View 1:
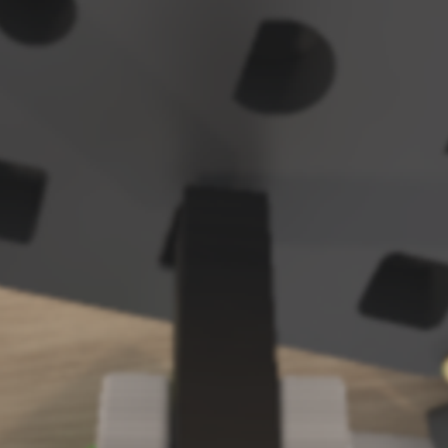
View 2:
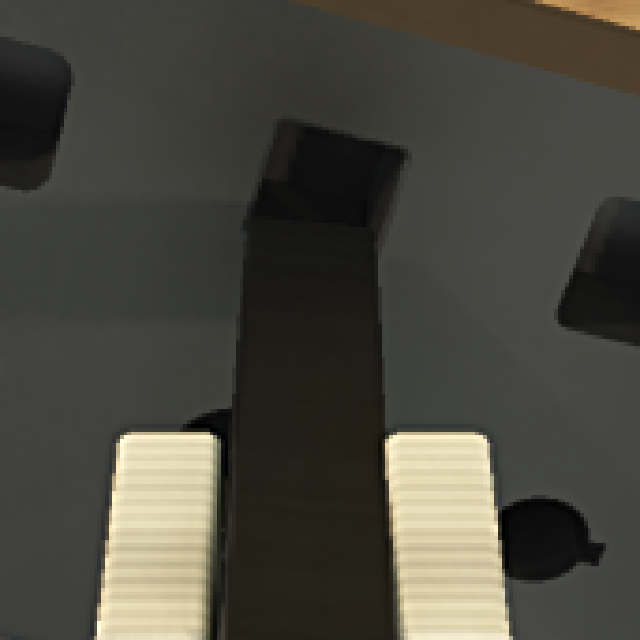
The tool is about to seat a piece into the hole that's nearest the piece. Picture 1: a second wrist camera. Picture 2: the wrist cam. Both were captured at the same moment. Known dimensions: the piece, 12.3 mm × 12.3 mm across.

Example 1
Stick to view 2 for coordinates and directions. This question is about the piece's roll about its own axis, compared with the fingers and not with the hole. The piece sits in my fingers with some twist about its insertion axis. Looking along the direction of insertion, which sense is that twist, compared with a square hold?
Clockwise
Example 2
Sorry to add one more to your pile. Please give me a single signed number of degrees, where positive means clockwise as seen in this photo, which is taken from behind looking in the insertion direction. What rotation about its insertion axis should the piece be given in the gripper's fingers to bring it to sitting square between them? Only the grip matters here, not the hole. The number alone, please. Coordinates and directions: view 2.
-6
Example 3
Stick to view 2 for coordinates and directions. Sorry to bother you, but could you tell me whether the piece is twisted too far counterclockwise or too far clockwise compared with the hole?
Counterclockwise
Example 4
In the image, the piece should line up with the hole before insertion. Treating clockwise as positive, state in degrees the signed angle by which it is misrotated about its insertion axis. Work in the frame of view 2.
-10°
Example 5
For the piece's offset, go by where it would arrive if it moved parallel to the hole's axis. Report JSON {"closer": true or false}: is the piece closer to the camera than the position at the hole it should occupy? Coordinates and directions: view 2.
{"closer": false}
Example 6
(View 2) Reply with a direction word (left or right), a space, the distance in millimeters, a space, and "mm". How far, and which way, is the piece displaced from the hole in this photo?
left 2.0 mm
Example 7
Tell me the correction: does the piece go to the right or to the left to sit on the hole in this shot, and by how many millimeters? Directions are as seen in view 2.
To the right, 2.0 millimeters
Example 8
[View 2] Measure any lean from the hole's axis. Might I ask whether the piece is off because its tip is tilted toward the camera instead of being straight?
Yes
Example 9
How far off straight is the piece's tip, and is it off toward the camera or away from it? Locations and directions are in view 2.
2°, toward the camera
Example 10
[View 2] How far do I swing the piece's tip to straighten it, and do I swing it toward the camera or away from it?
2°, away from the camera
